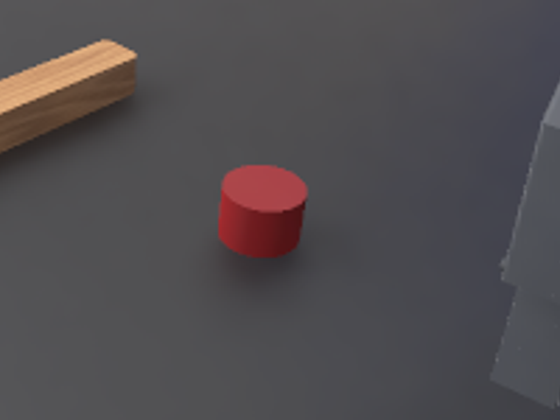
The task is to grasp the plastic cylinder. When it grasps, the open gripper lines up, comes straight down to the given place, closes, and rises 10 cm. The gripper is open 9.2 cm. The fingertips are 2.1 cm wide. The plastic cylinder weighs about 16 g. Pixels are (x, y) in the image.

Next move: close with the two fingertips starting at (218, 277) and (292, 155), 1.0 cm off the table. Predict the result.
It's held firmly, and lifts cleanly.
